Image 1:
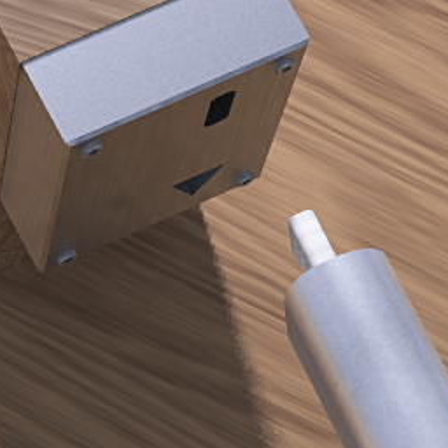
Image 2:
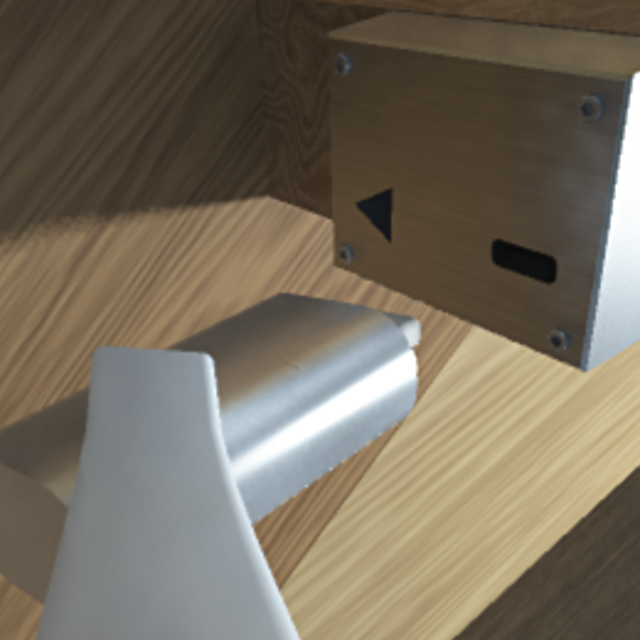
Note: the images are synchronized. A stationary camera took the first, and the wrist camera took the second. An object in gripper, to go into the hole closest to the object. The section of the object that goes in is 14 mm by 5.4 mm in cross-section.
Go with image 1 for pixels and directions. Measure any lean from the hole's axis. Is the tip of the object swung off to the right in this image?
Yes.

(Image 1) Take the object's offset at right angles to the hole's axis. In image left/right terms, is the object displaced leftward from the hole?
No

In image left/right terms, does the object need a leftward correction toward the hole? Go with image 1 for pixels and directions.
Yes

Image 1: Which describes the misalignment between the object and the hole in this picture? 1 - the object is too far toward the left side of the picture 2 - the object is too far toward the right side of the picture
2

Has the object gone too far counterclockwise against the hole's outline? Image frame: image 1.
Yes

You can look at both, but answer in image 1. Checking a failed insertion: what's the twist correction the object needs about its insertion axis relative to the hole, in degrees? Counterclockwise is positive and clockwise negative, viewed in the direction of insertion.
-8°

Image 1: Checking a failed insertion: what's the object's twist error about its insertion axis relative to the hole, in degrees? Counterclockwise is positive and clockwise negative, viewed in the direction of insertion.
8°

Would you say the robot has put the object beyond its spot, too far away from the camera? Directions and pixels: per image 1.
Yes

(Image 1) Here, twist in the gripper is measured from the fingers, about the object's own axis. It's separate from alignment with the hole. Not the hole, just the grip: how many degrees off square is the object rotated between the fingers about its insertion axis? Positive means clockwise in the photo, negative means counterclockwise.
-17°

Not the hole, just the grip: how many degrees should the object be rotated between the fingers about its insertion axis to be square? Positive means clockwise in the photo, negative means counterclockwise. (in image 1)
17°

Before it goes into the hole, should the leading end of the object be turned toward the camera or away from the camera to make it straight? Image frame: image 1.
toward
